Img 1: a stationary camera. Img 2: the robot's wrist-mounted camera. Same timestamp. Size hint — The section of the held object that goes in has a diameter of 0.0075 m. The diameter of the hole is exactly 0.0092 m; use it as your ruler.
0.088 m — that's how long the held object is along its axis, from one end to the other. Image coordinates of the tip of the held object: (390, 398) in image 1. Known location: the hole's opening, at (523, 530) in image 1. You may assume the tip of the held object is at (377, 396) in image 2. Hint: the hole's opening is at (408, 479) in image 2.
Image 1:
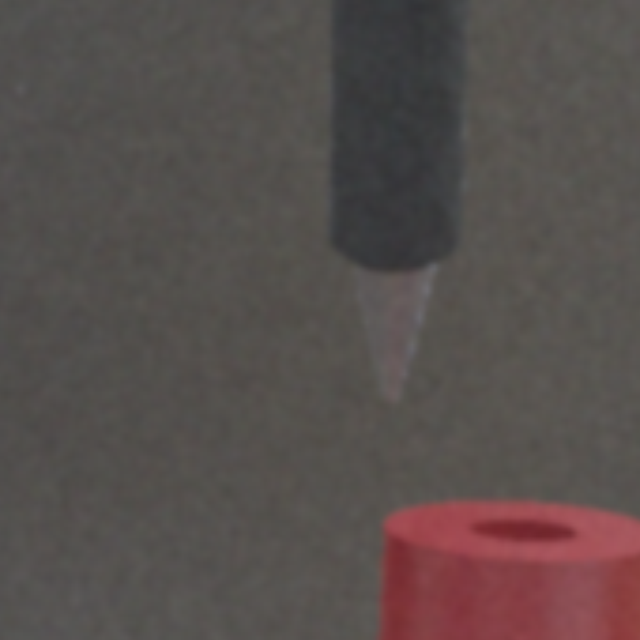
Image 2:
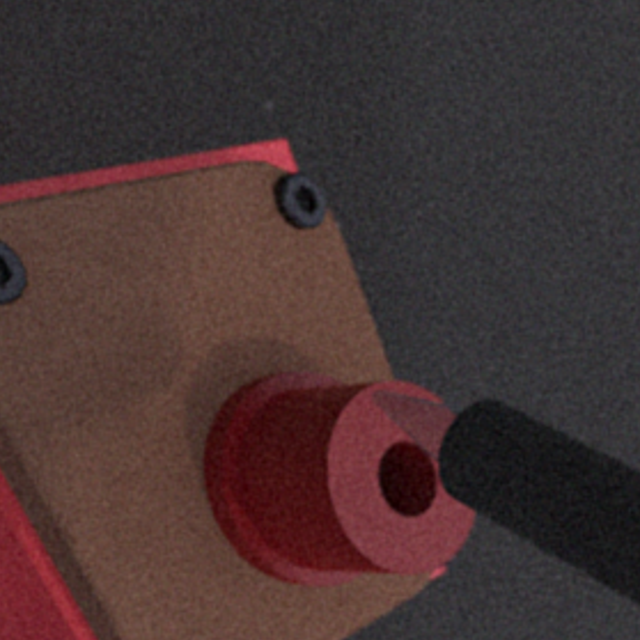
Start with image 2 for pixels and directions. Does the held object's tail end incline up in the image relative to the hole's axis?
No

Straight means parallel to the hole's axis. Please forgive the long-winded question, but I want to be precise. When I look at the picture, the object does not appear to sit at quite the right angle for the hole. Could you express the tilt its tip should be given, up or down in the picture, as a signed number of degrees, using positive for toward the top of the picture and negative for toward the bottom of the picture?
-22°

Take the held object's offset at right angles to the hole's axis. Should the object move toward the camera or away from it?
away

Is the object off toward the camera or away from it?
toward
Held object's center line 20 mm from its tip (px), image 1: (396, 193)
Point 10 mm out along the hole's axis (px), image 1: (530, 411)
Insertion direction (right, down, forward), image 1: [-0.03, 0.98, 0.21]
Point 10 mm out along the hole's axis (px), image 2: (468, 478)
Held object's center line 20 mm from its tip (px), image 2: (508, 467)
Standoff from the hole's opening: 9.1 mm
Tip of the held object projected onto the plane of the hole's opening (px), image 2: (320, 400)
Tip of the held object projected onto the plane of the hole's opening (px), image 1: (385, 503)

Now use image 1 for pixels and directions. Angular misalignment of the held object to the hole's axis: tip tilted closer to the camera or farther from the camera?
Farther

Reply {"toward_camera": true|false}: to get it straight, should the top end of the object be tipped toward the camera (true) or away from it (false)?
{"toward_camera": false}

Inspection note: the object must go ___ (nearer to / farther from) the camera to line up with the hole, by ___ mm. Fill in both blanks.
Nearer to, 8.2 mm

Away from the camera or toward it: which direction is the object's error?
Away from the camera.
